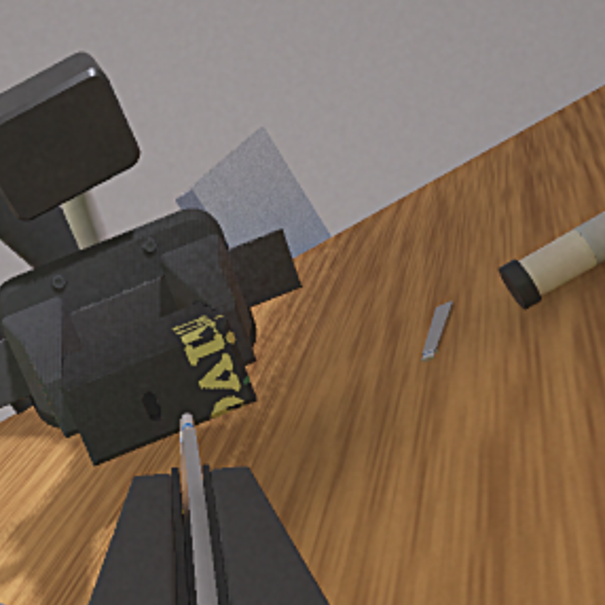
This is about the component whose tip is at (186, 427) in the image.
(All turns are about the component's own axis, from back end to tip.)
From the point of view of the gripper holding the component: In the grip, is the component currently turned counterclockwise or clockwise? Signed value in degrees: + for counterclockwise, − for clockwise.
-9
